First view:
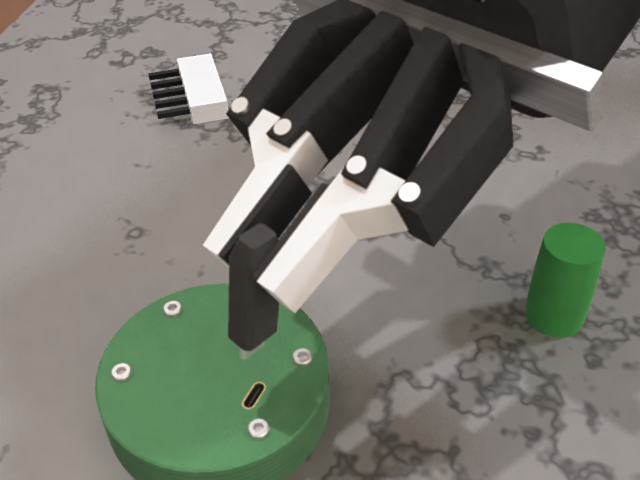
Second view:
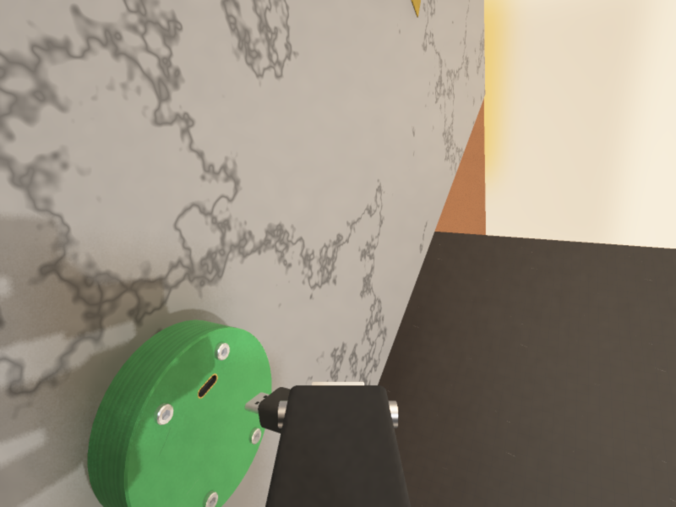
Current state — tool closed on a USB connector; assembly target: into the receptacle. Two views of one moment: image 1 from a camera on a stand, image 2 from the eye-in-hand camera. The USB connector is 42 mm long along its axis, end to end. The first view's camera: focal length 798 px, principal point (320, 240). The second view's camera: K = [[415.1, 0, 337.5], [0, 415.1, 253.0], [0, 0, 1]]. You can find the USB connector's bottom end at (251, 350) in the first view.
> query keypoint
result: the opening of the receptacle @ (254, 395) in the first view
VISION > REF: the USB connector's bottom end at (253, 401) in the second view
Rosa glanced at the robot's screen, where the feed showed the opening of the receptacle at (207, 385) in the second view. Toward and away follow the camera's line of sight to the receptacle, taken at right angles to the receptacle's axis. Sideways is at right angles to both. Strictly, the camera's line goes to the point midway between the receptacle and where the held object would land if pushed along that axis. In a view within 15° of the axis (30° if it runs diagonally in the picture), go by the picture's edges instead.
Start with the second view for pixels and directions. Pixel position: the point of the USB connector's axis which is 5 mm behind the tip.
(266, 404)

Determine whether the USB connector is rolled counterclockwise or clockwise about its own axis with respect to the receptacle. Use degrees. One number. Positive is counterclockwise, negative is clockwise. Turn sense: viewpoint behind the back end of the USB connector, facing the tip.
-17

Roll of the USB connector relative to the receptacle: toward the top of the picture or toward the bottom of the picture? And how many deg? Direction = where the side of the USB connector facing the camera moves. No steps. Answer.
Up, 17°

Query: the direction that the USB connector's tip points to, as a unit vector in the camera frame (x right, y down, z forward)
[-0.85, -0.04, 0.52]

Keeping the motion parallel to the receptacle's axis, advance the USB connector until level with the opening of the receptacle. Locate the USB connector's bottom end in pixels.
(205, 386)

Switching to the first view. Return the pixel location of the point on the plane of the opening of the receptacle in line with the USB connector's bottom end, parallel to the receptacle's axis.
(257, 394)

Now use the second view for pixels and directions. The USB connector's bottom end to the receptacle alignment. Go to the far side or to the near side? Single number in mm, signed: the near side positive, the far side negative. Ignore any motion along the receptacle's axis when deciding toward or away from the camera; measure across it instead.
-0.9

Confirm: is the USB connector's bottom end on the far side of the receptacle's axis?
No

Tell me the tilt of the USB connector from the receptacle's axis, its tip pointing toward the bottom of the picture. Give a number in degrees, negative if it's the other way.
1

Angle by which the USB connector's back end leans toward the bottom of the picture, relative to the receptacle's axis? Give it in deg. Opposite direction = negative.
-1

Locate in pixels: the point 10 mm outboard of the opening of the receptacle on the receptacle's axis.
(231, 393)

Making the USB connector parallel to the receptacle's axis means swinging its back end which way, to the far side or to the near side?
Far side

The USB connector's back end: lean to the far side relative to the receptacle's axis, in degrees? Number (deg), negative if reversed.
-6

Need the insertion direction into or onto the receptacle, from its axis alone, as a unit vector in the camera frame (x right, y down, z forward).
[-0.89, -0.10, 0.44]

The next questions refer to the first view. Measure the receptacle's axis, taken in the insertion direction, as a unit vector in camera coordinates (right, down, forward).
[0.02, 0.72, 0.69]

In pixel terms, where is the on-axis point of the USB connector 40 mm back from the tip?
(257, 240)
